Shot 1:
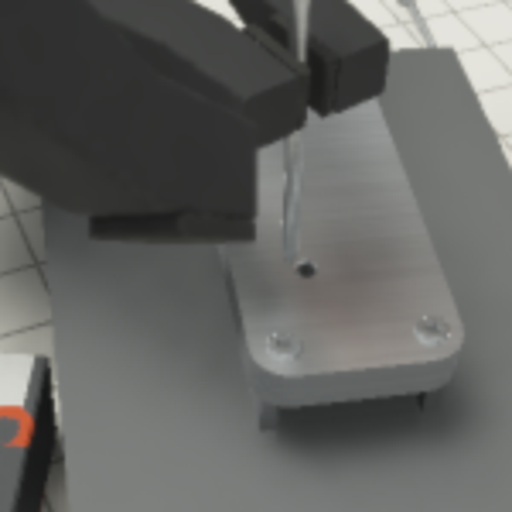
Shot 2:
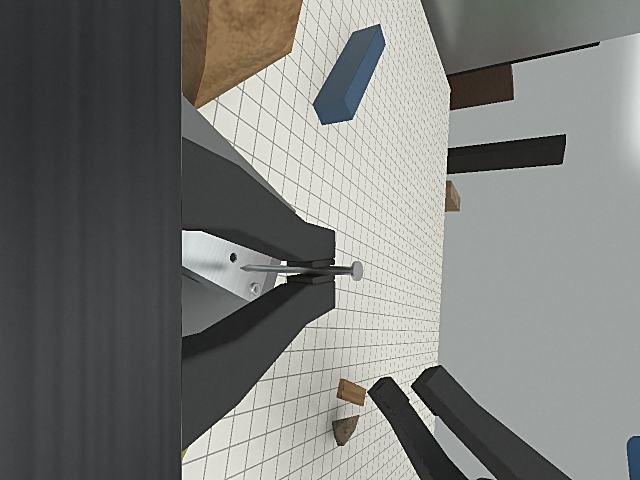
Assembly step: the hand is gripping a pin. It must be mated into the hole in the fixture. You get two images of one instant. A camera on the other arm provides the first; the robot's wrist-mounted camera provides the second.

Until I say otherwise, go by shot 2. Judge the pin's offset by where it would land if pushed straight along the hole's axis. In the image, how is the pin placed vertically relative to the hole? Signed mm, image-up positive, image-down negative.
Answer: -3.9 mm

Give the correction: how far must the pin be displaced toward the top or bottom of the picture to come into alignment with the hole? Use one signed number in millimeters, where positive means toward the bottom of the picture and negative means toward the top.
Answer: -3.9 mm

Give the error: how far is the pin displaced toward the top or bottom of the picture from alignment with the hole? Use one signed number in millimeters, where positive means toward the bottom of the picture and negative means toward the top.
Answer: +3.9 mm

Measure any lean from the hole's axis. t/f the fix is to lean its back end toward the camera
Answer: false

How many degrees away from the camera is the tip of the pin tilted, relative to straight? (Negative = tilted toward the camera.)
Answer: 5°

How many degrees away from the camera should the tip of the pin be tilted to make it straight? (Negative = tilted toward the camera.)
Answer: -5°
